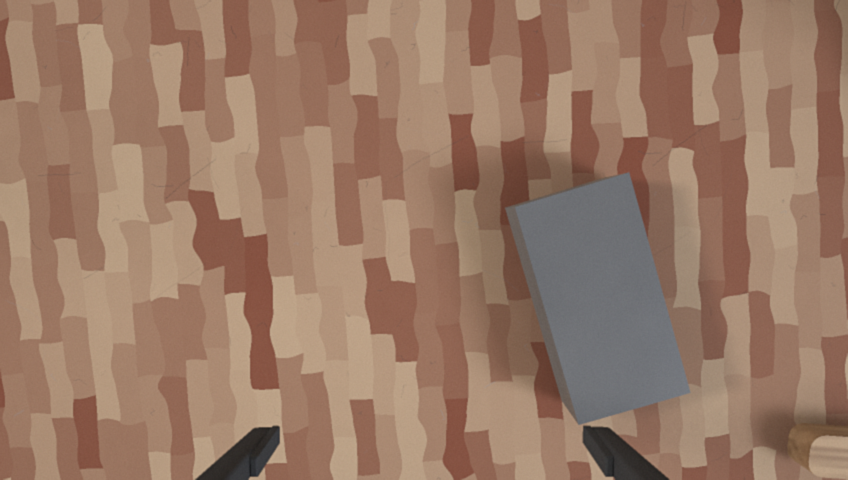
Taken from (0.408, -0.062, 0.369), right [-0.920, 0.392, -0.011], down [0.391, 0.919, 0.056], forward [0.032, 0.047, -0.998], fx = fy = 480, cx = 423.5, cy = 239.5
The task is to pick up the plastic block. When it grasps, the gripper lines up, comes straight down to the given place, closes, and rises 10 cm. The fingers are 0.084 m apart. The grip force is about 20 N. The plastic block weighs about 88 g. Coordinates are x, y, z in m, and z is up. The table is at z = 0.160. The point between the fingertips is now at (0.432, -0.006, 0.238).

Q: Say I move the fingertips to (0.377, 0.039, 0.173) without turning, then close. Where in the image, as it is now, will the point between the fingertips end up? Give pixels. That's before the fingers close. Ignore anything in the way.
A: (593, 408)

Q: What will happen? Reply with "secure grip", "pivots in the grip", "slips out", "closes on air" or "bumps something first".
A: slips out
